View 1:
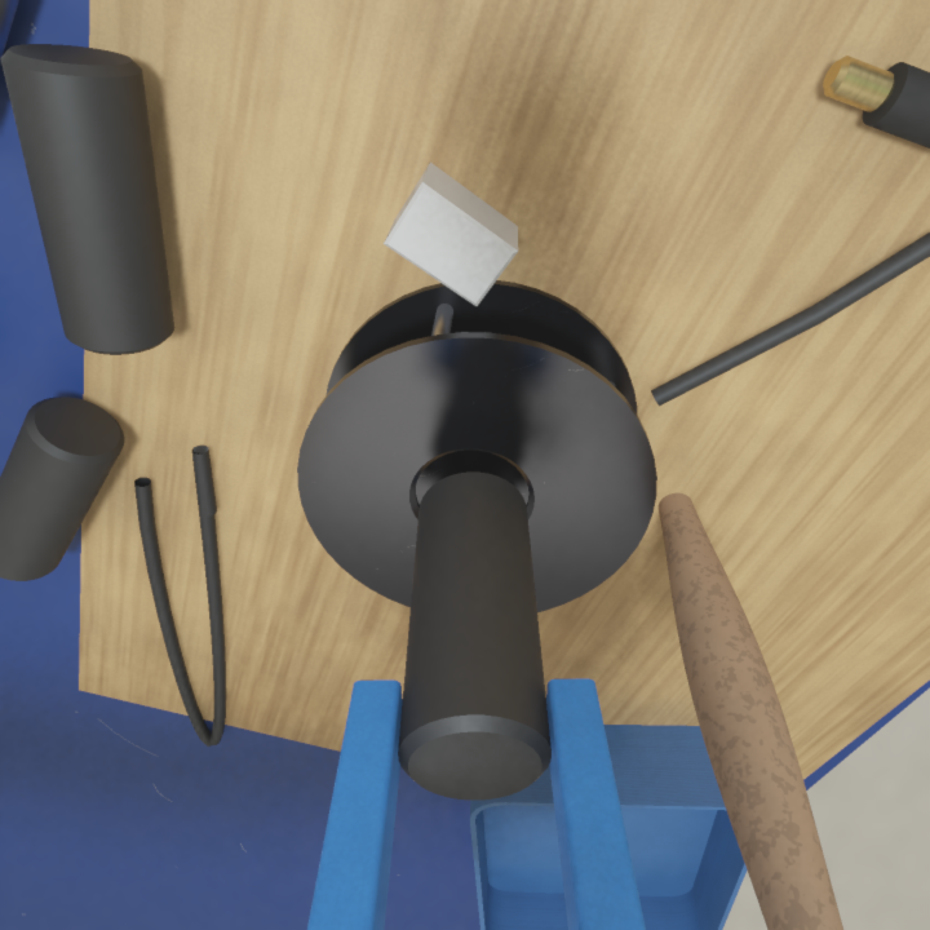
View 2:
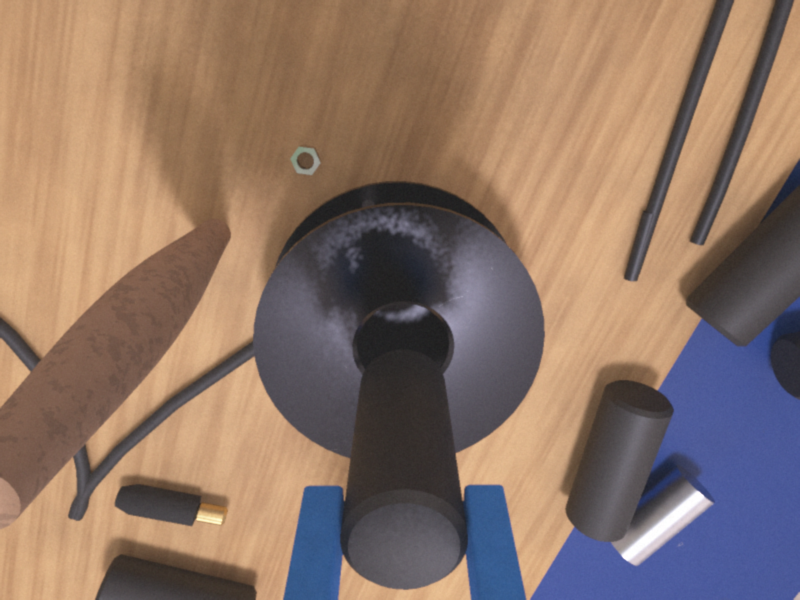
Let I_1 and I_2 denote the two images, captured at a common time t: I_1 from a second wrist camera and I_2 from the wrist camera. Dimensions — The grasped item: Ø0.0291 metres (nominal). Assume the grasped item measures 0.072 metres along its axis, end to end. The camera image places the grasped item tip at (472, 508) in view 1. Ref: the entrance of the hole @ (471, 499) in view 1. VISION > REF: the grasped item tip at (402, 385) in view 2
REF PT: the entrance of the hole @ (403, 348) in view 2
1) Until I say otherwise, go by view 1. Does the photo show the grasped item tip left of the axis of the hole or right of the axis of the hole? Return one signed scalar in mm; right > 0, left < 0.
0.5

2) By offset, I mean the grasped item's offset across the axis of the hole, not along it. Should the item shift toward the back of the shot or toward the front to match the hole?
Toward the back

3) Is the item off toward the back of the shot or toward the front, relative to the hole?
Toward the front

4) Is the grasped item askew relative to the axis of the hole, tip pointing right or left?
left

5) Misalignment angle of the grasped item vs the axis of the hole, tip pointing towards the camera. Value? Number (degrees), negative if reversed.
2
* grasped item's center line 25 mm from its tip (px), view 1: (473, 578)
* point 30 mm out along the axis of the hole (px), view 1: (466, 574)
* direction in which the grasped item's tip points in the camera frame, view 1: [0.00, -0.61, 0.79]
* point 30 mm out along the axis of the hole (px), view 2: (408, 394)
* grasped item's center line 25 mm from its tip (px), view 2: (403, 426)
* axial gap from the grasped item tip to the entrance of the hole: 12.7 mm
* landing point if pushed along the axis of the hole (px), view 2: (401, 366)
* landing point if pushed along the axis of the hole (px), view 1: (474, 480)

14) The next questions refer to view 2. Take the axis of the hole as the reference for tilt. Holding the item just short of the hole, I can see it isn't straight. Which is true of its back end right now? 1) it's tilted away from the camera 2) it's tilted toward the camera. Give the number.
2

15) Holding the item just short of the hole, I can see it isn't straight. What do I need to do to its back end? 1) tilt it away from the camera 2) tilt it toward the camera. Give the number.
1
